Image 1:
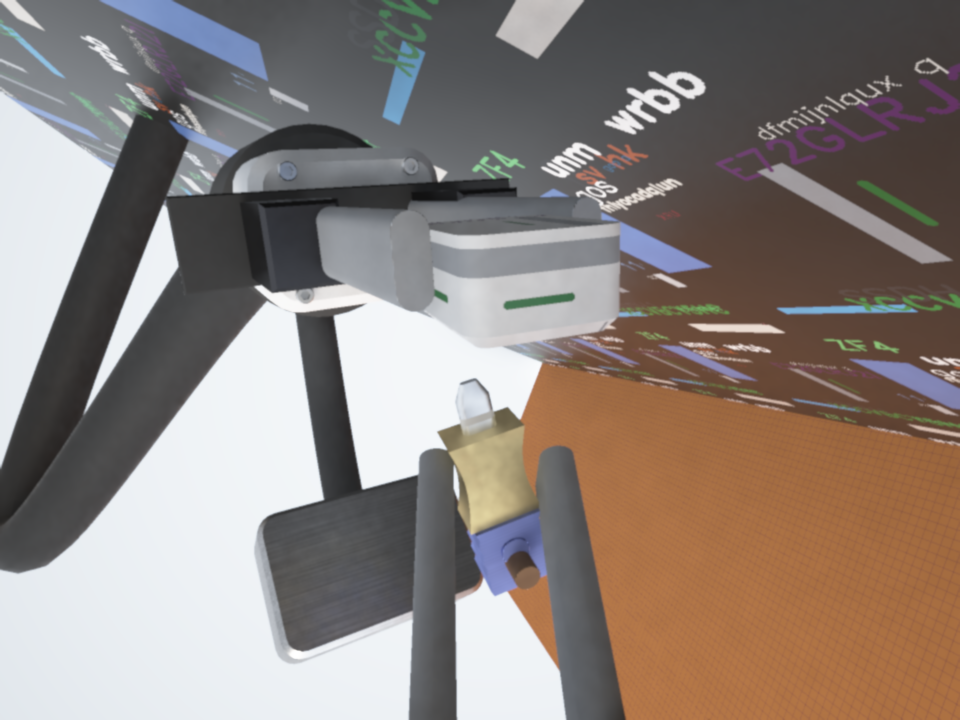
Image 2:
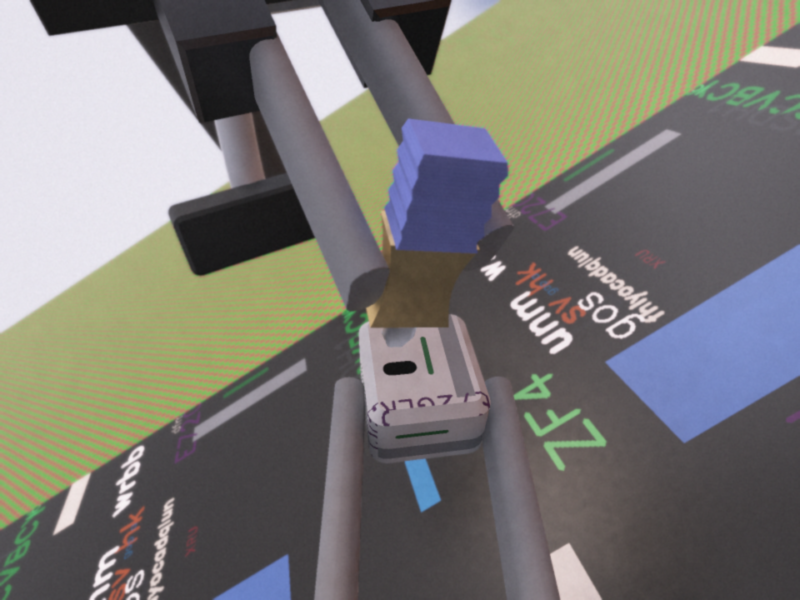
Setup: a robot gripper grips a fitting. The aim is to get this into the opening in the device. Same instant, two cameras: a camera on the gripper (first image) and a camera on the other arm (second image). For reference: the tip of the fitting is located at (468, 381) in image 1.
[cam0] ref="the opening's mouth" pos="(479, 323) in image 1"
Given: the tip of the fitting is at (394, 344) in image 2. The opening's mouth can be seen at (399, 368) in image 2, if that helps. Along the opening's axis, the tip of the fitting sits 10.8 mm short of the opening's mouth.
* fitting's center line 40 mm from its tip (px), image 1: (511, 559)
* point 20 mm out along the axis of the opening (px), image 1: (485, 434)
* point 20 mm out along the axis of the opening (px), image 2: (402, 298)
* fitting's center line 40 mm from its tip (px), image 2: (451, 157)
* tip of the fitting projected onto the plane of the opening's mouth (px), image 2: (394, 379)
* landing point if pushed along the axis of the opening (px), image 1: (464, 321)
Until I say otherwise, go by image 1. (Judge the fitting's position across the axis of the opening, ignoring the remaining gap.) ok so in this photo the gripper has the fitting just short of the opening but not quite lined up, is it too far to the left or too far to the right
too far to the left
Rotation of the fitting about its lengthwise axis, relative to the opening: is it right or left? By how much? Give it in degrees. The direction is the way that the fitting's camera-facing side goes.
left, 3 degrees
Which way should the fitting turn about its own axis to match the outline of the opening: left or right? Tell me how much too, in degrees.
right, 3 degrees
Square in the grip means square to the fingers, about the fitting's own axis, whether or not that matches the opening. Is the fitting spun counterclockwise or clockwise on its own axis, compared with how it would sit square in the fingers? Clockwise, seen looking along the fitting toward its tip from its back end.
clockwise
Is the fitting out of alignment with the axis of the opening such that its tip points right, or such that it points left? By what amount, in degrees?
left, 9 degrees
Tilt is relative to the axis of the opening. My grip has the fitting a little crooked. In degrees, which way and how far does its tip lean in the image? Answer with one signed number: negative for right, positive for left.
9°
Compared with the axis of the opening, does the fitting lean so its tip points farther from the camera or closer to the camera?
closer
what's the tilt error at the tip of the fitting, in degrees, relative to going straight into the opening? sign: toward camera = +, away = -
+6°
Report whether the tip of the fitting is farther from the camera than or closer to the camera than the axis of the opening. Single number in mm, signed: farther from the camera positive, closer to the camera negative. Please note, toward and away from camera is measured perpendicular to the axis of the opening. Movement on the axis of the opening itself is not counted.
2.3
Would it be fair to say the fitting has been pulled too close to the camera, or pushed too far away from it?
pushed
